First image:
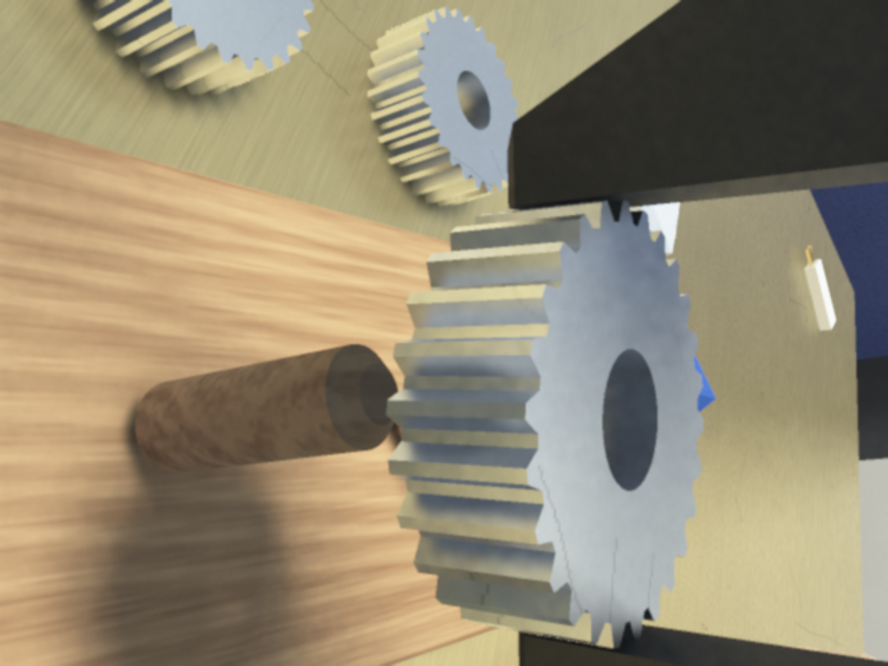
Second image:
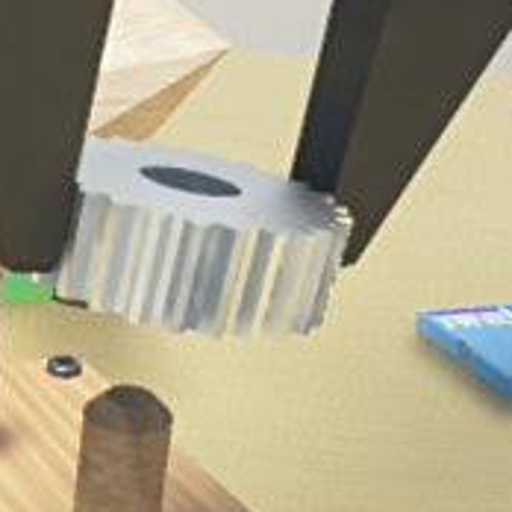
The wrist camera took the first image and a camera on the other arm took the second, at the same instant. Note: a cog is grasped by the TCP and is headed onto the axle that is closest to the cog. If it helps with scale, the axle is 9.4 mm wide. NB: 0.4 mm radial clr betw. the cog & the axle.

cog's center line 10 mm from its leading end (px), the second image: (189, 183)
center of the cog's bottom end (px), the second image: (167, 279)
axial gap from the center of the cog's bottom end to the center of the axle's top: 12.3 mm
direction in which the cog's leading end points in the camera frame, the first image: [-0.83, 0.02, 0.56]
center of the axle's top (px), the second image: (130, 396)
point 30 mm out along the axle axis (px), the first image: (720, 339)
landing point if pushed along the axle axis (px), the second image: (153, 388)
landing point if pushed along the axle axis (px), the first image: (388, 431)
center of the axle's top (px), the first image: (379, 394)
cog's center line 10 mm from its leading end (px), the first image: (628, 419)
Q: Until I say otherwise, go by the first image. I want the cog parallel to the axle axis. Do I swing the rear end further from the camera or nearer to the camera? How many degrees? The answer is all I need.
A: nearer, 0.4°
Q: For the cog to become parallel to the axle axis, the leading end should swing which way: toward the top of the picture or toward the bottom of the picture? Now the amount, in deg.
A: down, 7.9°
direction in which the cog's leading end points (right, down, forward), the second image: [-0.18, 0.91, 0.38]
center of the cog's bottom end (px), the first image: (509, 415)
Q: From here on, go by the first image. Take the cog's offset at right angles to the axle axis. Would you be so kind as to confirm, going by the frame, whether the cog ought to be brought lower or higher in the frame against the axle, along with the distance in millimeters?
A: Higher, 3.3 mm
